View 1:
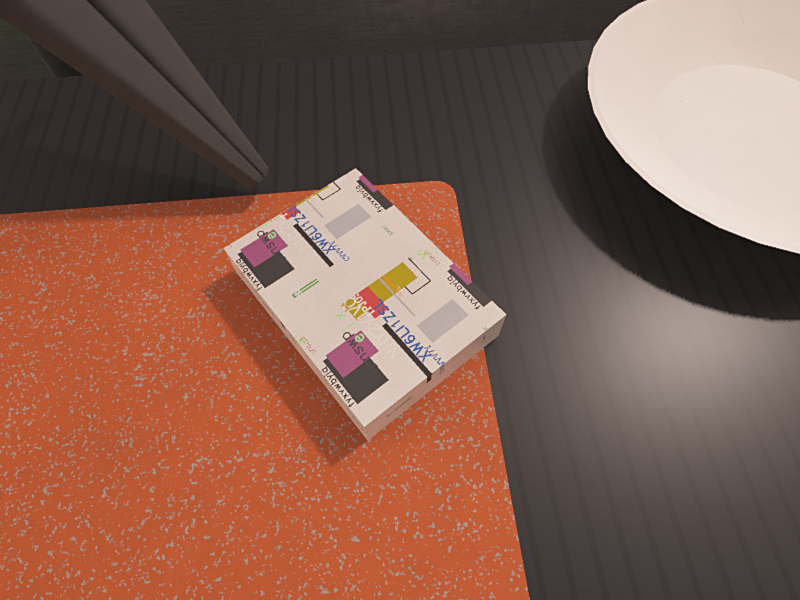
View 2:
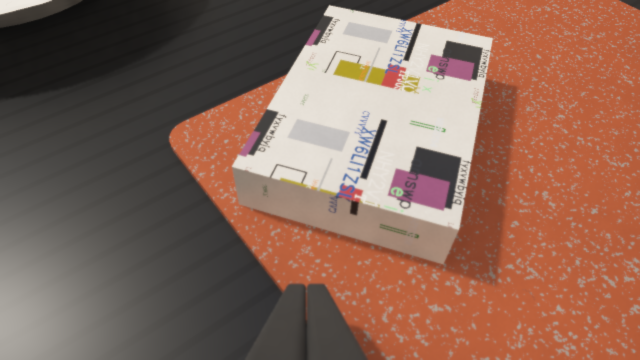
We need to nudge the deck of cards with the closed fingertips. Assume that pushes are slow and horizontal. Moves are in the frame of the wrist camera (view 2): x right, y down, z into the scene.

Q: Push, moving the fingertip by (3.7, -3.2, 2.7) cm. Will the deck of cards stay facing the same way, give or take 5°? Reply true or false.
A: false

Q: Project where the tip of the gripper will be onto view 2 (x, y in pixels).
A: (424, 180)

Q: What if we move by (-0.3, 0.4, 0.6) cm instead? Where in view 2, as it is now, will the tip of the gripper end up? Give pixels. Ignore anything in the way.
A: (295, 309)

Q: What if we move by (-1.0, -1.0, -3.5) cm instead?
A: (249, 298)

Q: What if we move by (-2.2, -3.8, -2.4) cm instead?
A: (197, 151)

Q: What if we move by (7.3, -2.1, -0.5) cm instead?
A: (595, 225)
